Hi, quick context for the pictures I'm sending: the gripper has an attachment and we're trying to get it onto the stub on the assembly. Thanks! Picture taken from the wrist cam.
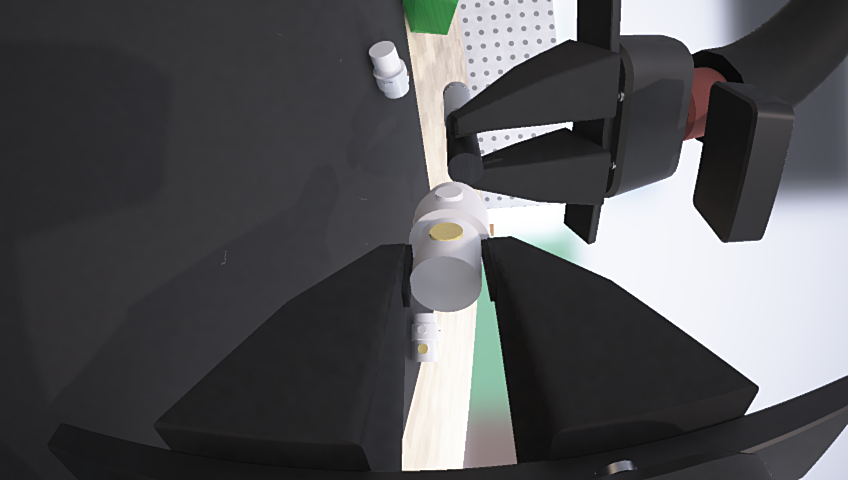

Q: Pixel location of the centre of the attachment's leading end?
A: [453, 207]

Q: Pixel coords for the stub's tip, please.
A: [465, 169]

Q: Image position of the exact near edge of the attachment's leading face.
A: [450, 181]

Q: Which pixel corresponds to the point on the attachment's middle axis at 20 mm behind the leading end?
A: [449, 243]

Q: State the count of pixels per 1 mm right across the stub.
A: 2.7

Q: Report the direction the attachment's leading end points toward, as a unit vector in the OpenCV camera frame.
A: [0.10, -0.52, 0.85]

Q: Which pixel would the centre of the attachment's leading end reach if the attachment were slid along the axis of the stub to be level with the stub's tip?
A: [451, 165]

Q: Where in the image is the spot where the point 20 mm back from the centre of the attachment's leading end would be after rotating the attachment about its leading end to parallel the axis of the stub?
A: [455, 247]

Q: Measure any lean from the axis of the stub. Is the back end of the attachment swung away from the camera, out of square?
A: No

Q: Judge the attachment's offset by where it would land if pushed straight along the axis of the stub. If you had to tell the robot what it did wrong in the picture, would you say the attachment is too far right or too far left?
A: I'd say it's too far left.

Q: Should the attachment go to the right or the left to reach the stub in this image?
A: The right

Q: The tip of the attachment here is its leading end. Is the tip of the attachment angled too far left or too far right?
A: Too far right

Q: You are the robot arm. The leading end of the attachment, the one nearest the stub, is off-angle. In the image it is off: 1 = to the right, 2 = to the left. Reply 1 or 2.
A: 1

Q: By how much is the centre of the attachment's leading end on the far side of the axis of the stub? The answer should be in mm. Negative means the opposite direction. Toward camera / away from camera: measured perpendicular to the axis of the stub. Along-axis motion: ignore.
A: -2.3

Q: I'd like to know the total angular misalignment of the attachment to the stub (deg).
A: 5
